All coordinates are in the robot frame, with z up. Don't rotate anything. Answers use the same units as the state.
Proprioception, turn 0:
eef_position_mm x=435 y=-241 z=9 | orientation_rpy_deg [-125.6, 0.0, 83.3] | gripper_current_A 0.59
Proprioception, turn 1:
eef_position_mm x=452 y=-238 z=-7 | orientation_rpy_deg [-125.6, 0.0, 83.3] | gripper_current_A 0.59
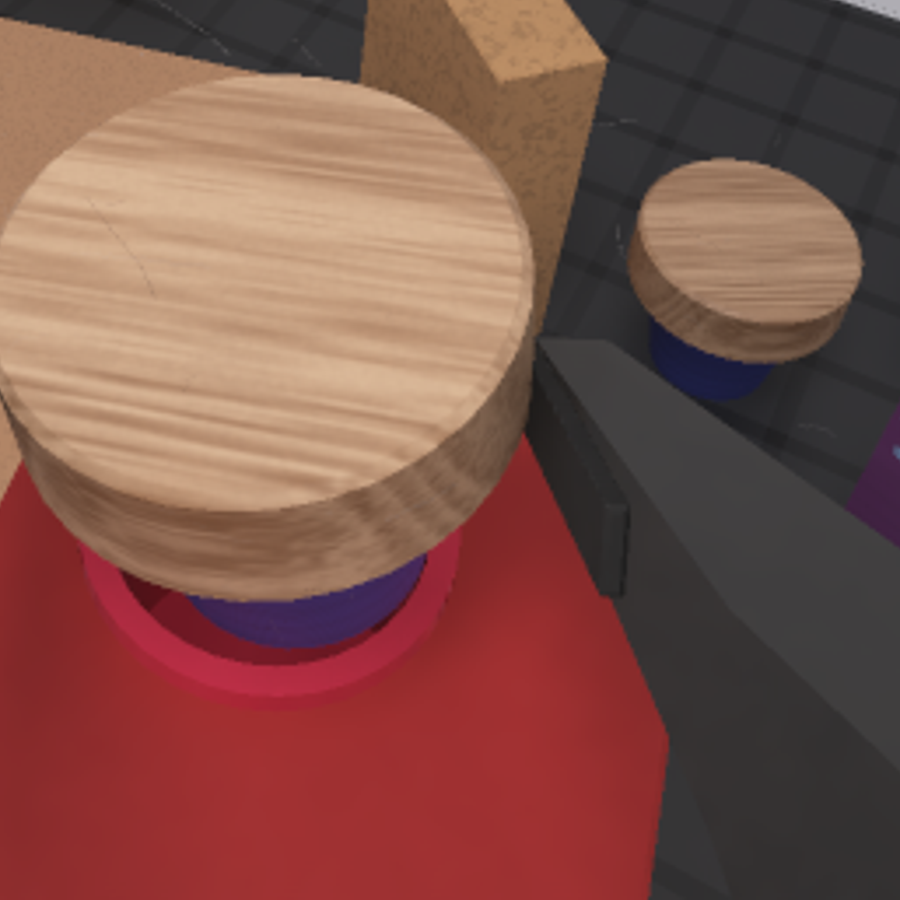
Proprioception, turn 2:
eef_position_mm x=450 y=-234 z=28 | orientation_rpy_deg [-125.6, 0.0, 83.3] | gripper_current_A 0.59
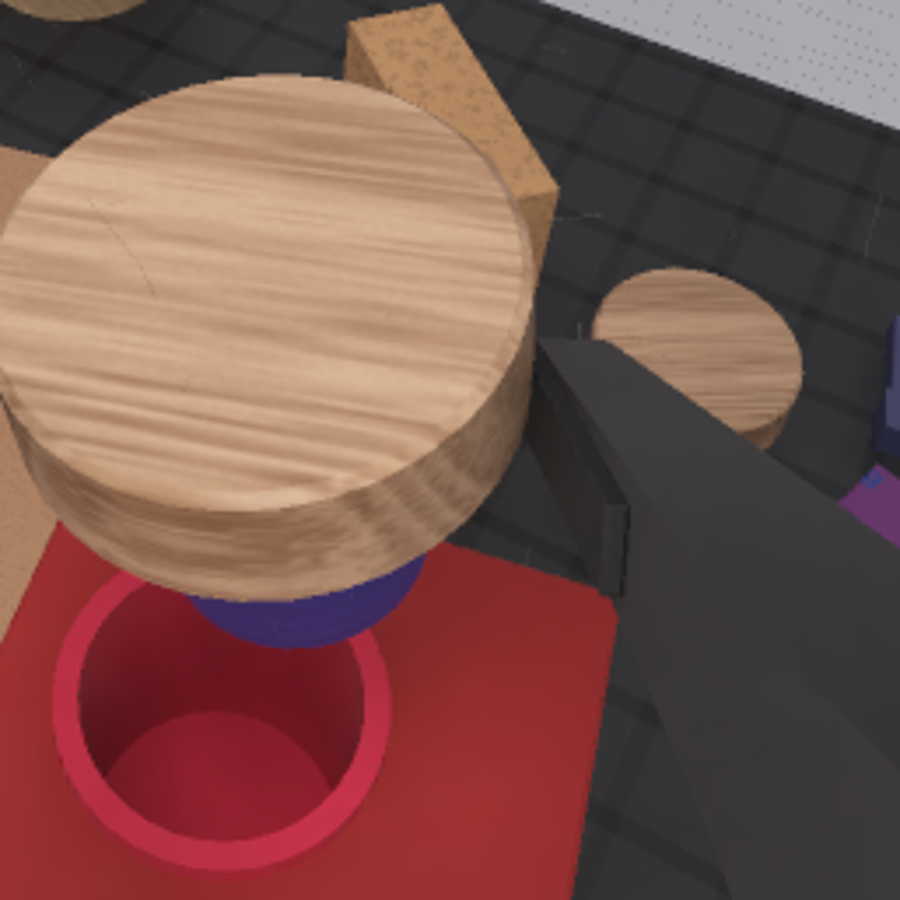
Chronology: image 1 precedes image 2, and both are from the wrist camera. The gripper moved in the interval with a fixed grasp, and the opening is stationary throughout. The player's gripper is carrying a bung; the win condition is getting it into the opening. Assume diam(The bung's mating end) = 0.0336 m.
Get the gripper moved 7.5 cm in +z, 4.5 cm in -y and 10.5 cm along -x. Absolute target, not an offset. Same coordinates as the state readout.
x=345 y=-279 z=103
